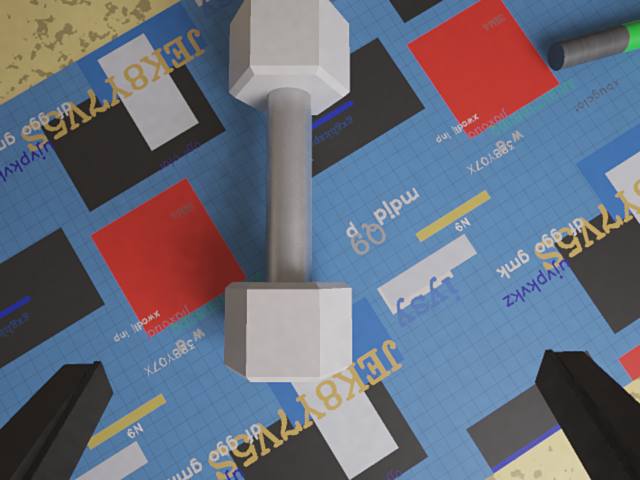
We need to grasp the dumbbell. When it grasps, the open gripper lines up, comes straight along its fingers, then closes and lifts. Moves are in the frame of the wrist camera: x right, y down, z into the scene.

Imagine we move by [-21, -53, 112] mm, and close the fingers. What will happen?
It slips out of the fingers as they lift.

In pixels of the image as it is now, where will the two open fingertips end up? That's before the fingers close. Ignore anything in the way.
[177, 198] and [381, 193]

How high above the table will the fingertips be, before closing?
39 mm
